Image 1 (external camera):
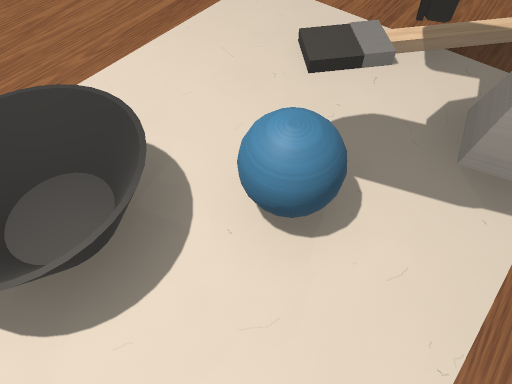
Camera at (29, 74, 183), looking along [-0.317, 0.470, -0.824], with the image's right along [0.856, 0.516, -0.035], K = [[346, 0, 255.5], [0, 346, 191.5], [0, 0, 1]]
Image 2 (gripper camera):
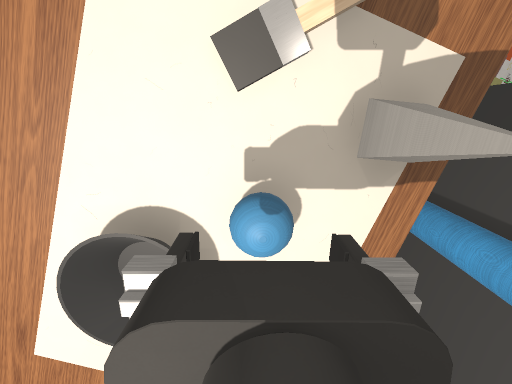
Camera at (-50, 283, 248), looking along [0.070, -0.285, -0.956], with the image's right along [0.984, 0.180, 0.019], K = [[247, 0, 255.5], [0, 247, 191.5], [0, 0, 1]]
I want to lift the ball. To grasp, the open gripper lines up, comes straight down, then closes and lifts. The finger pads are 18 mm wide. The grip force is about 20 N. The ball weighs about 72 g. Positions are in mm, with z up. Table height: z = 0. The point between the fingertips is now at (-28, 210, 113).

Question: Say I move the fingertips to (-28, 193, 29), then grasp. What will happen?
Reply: It's held firmly, and lifts cleanly.

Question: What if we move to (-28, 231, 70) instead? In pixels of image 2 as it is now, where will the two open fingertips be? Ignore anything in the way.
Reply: (214, 192) and (320, 194)

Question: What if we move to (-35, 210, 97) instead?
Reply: (194, 232) and (313, 233)

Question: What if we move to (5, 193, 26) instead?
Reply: (249, 221) and (330, 222)

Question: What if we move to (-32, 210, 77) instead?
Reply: (204, 220) and (311, 222)

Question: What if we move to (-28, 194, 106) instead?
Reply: (198, 262) and (320, 264)

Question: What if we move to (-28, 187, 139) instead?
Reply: (184, 307) and (333, 308)

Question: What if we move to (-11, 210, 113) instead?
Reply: (227, 249) and (356, 250)

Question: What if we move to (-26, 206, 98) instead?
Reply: (206, 240) and (325, 241)
